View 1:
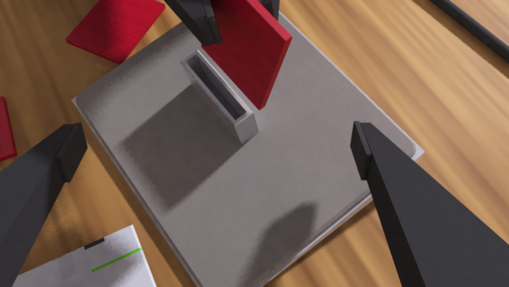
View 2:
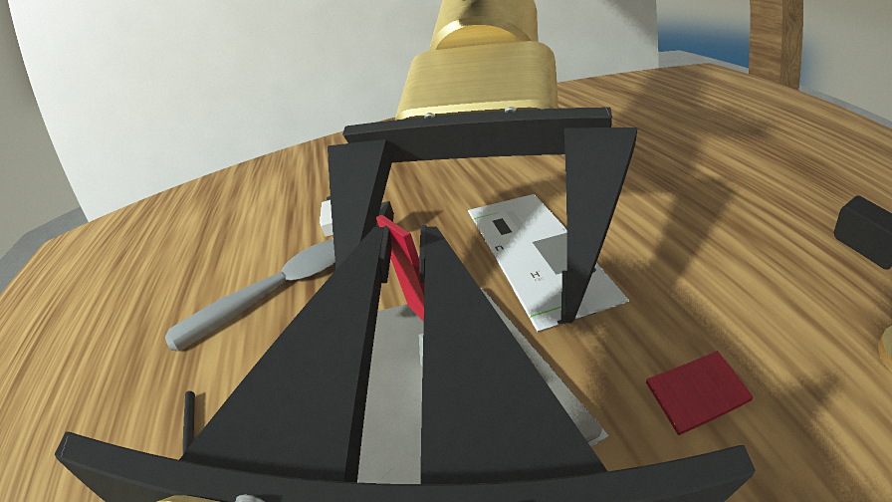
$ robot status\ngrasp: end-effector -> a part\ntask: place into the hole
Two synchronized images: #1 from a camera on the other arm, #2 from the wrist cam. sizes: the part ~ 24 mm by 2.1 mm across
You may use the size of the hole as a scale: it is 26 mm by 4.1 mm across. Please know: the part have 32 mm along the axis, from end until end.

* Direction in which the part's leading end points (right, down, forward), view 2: [0.27, 0.88, 0.40]
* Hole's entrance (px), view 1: [215, 85]
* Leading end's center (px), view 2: [425, 319]
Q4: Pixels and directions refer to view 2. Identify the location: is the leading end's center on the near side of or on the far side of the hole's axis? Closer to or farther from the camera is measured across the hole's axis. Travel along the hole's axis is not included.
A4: Far side
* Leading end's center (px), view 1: [232, 76]
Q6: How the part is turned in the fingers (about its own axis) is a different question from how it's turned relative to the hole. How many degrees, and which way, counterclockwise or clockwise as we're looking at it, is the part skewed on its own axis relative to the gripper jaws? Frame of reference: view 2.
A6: 25 degrees counterclockwise
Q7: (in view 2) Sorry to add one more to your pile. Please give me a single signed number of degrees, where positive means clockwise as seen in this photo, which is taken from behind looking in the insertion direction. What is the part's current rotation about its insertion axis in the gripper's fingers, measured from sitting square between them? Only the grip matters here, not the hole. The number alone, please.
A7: -25
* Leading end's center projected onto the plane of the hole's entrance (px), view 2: [426, 346]
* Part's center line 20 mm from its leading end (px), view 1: [241, 32]
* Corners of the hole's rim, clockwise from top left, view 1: [185, 61], [196, 54], [246, 111], [235, 120]
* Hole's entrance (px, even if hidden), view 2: [444, 358]
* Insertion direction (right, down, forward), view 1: [0.12, 0.37, 0.92]
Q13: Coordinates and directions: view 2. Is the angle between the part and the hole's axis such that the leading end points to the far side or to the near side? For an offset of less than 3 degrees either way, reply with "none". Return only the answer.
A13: Near side
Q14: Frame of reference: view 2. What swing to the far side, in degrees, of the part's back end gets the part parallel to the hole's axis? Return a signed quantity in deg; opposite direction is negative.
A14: -6
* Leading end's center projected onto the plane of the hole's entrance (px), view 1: [239, 96]
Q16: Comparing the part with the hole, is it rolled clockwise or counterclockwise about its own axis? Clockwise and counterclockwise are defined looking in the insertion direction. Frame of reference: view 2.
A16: Counterclockwise
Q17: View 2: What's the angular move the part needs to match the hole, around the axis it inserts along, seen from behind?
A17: 4 degrees clockwise
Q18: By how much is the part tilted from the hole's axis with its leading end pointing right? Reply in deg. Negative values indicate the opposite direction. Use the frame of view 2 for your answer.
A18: 15
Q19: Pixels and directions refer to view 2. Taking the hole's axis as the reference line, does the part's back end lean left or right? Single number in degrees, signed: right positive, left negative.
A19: -15
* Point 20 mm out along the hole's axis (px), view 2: [444, 307]
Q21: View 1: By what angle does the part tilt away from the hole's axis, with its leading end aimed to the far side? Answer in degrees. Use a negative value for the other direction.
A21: 6
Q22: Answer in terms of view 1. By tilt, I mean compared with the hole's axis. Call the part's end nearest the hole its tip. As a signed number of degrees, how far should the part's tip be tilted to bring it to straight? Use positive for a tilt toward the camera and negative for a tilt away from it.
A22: +6°
